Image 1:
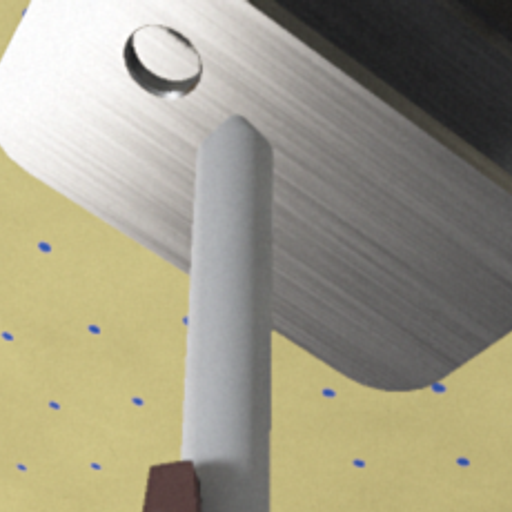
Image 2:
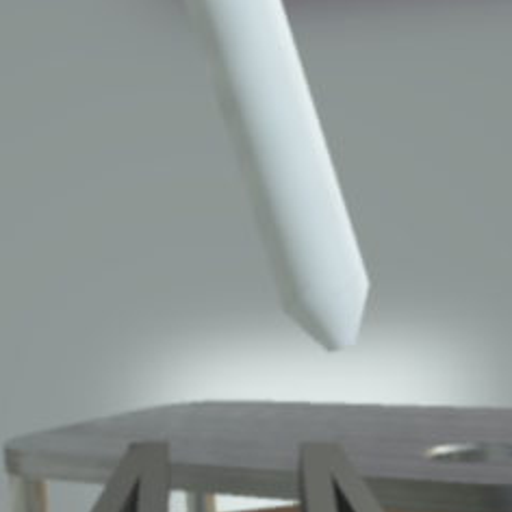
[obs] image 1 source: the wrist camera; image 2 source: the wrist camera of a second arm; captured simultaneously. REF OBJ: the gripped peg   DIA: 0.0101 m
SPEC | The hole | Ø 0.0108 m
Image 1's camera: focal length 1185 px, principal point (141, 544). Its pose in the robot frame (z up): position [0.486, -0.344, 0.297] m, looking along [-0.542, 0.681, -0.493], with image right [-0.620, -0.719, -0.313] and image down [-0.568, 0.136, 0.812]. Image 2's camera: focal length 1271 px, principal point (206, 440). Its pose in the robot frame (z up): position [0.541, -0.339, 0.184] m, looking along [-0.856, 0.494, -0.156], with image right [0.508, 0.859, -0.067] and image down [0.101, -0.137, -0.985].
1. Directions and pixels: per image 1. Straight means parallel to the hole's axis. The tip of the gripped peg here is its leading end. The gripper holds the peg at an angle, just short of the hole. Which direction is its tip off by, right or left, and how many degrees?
Left, 16 degrees
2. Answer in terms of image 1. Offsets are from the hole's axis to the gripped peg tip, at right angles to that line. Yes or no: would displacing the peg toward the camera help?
No
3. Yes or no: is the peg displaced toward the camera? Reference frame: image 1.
Yes
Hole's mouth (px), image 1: (162, 62)
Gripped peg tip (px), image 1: (236, 123)
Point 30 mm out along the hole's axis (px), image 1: (91, 204)
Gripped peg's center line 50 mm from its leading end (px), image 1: (226, 446)
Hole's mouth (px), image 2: (474, 452)
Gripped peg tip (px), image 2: (341, 349)
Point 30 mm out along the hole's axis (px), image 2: (465, 187)
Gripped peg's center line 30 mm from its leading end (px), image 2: (261, 94)
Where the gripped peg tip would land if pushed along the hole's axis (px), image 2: (347, 461)
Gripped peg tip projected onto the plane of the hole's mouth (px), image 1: (262, 63)
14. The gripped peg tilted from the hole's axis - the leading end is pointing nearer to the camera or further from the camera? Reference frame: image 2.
Nearer
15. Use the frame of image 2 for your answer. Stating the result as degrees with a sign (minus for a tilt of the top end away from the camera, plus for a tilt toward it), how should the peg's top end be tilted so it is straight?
+5°
